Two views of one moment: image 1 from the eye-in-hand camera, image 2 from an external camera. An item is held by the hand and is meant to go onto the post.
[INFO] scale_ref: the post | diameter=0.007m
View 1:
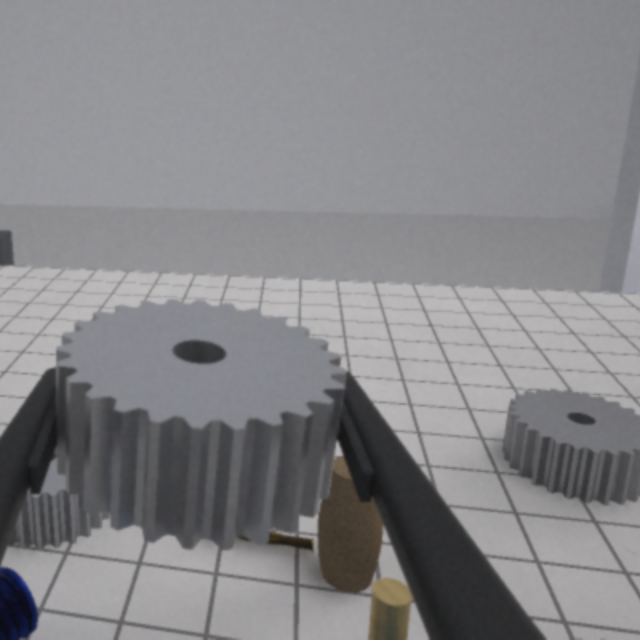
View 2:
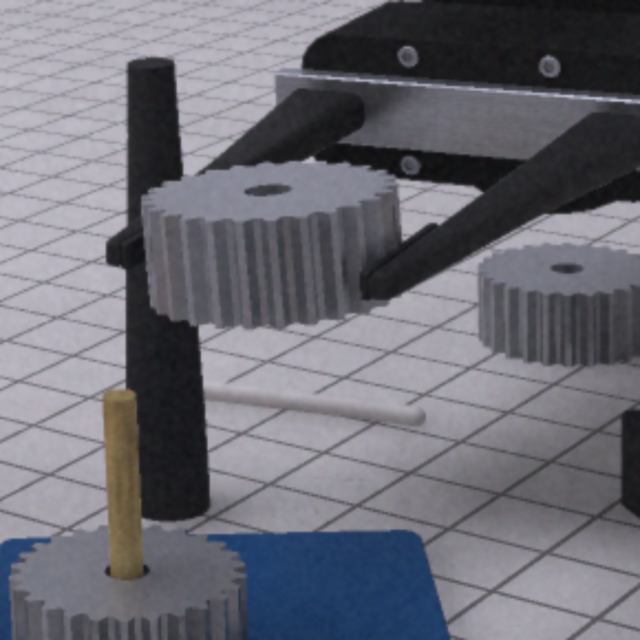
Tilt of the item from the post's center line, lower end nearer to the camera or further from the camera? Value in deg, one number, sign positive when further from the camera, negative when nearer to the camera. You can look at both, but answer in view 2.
-3
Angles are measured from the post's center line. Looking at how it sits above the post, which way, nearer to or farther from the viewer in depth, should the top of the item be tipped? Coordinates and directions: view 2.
Toward the viewer
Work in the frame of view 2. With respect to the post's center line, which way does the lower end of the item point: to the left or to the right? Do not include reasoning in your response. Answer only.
Right
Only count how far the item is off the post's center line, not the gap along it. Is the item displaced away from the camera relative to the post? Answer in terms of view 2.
No
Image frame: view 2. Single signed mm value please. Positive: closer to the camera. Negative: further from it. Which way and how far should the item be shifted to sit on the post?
-18.9
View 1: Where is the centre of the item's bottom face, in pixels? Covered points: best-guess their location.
(191, 454)
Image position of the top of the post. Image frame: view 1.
(391, 591)
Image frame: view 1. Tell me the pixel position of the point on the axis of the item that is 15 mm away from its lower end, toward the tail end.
(196, 382)
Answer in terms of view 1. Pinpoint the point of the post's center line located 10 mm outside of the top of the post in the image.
(396, 547)
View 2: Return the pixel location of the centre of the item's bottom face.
(277, 293)
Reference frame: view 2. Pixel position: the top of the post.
(119, 394)
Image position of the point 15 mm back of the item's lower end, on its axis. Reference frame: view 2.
(270, 219)
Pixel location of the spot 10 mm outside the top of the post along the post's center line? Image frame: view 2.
(116, 349)
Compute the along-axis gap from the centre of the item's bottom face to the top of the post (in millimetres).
27.5 mm
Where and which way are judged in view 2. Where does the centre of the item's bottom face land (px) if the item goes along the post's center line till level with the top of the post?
(281, 424)
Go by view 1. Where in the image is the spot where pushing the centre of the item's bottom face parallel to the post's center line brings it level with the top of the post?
(192, 577)
